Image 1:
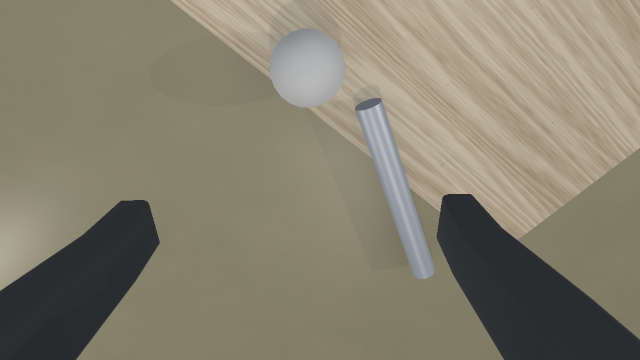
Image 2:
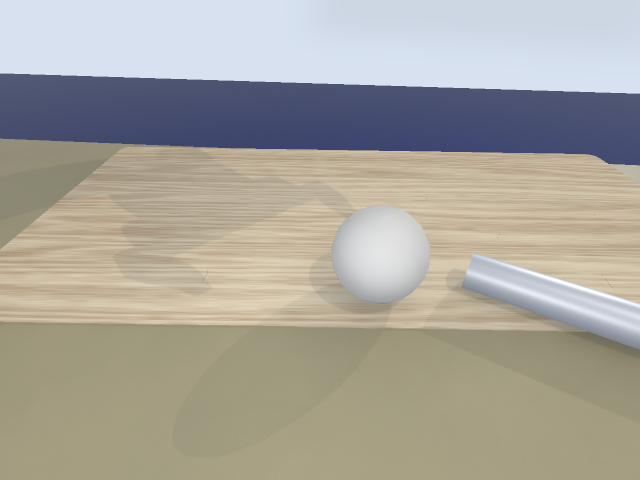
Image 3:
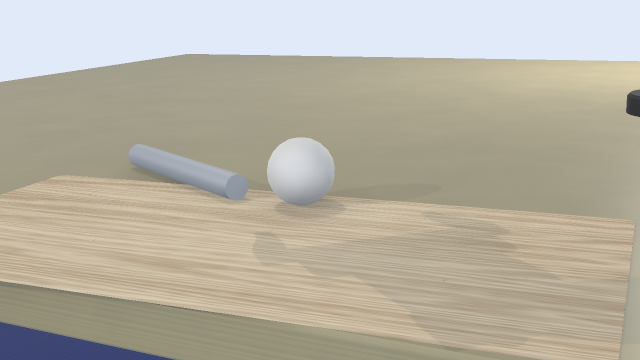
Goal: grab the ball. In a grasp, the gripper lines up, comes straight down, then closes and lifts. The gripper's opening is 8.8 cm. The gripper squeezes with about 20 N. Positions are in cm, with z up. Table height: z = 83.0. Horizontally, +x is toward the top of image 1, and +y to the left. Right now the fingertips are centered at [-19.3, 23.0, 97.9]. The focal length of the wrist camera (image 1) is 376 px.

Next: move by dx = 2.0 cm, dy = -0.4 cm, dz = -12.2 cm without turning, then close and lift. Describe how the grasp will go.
It's held firmly, and lifts cleanly.

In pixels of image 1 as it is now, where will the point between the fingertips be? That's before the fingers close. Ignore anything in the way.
[316, 71]

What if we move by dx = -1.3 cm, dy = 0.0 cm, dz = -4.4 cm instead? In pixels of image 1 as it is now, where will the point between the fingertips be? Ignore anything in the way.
[303, 188]

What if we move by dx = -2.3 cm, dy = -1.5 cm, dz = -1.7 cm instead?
[341, 246]
